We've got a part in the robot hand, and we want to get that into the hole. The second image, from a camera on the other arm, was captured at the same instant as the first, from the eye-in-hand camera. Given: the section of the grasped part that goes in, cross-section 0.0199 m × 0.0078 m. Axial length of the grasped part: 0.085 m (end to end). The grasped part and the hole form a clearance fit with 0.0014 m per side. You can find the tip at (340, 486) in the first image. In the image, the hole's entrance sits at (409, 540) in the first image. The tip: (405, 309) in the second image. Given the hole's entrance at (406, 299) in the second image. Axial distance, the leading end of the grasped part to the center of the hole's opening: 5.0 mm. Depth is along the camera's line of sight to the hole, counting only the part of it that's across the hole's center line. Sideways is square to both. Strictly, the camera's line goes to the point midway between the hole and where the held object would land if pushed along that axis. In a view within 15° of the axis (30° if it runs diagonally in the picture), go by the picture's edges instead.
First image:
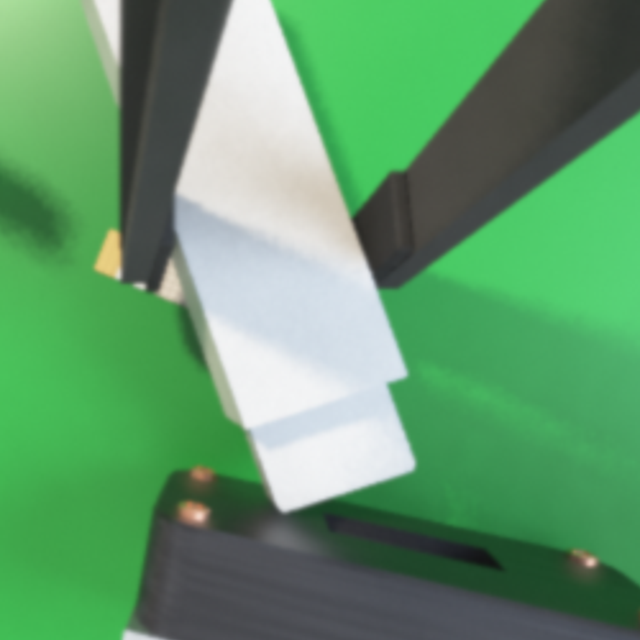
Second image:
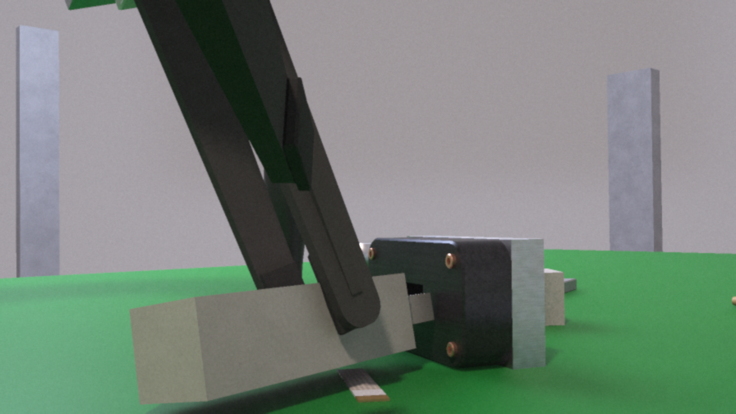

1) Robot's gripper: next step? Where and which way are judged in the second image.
Swing the part's rear end 4° up in the image and 29° farther from the camera, pivoting on its tip. Twist it 10° clockwise, as seen from its rear end. Move the part 3.0 mm up in the image and 9.7 mm farther from the camera. Then push it straight in.

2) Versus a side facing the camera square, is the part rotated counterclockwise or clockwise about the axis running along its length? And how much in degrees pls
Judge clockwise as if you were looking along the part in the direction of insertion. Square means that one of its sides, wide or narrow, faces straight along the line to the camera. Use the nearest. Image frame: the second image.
clockwise, 2°

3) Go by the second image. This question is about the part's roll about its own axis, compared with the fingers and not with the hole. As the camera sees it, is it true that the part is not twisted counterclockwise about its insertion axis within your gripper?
Yes

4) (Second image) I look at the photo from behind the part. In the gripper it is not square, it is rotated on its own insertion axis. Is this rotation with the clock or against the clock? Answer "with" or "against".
with
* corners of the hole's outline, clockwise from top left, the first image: (322, 511), (485, 548), (507, 572), (328, 531)
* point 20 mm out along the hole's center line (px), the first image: (436, 400)
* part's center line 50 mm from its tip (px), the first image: (225, 165)
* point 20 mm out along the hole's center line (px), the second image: (346, 302)
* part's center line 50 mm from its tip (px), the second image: (286, 331)
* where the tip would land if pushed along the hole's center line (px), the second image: (421, 308)
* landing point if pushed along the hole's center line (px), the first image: (334, 520)
